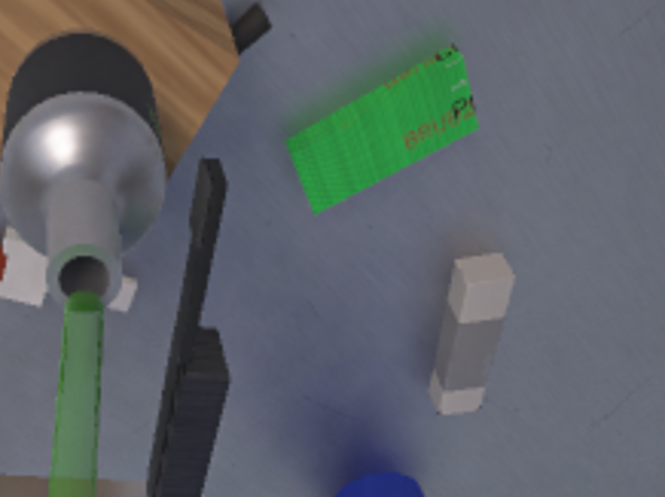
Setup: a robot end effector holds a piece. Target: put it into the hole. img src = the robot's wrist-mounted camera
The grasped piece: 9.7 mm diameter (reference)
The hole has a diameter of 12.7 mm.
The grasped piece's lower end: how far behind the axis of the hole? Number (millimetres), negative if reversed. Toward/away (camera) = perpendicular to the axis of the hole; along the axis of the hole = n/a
6.6

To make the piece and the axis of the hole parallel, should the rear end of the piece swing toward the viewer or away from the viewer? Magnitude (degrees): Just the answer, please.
toward, 2 degrees

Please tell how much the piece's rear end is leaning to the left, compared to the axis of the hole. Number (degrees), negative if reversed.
3
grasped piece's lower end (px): [84, 307]
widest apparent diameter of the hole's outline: 52 px
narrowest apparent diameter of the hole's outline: 47 px
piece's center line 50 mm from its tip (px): [75, 451]
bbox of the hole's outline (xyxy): [58, 255, 110, 302]
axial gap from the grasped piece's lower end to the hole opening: 1.9 mm
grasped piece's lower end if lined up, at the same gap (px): [84, 284]
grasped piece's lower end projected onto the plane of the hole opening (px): [84, 303]
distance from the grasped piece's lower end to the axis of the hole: 6.6 mm
